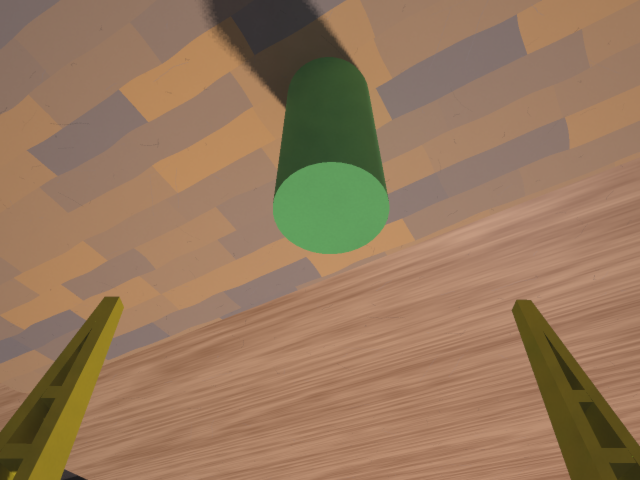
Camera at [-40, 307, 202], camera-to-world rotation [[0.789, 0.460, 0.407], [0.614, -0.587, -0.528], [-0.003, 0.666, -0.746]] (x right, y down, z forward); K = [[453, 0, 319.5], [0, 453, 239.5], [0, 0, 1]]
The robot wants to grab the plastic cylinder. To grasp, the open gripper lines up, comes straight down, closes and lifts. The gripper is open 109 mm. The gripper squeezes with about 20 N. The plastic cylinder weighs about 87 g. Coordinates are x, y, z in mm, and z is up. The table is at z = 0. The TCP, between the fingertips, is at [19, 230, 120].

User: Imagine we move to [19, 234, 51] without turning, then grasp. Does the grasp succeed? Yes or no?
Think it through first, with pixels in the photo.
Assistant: Open fingertips: [184, 158] and [466, 160]
Their height above the table: 51 mm
Way in: clear.
The fingers overlap it by 35 mm from their tips.
Width at the pads: 37 mm
Once gripped, the pads press on it head-on.
Weight: about 87 g
Center of mass: [329, 144], 2 mm horizontally from the middle of where it's gripped
The pads can hold that.
Answer: Yes
